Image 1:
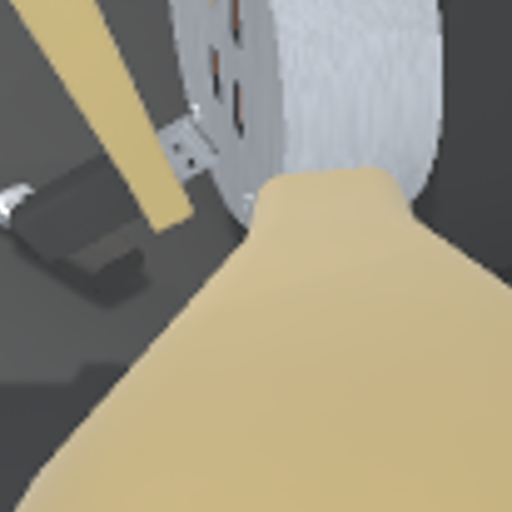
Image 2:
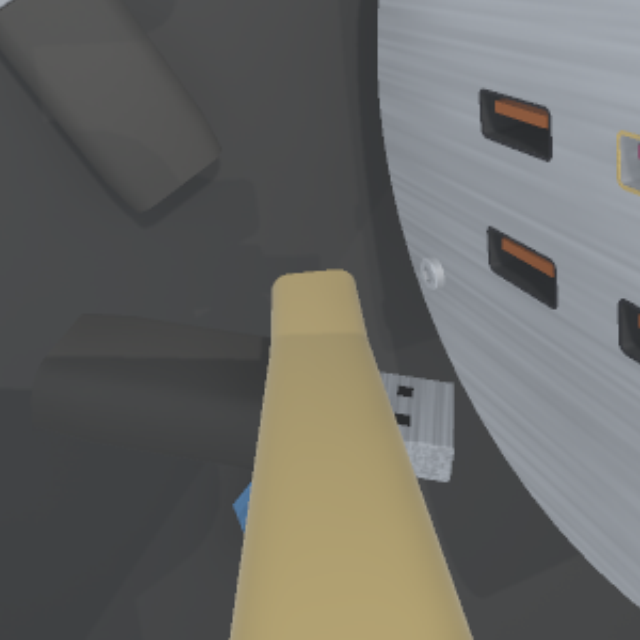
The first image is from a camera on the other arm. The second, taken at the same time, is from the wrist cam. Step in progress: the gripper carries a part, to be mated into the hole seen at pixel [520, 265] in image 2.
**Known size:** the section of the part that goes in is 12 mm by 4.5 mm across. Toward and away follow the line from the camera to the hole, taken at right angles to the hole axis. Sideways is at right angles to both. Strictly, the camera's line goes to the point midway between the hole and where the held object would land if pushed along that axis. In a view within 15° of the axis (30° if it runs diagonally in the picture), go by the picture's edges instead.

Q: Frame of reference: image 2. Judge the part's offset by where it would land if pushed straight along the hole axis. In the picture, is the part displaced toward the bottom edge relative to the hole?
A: Yes

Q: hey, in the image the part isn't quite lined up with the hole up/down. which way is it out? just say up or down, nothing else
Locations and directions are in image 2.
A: down

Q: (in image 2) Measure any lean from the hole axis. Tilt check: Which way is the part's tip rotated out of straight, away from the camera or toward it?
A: The tip is rotated 20° toward the camera.

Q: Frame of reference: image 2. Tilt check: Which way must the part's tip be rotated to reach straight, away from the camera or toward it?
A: The tip must be rotated 20° away from the camera.

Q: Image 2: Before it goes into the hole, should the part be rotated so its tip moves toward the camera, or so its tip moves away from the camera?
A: It should be rotated so its tip moves away from the camera.

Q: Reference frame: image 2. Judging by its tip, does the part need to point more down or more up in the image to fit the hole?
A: up

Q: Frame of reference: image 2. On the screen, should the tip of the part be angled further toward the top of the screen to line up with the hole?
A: Yes
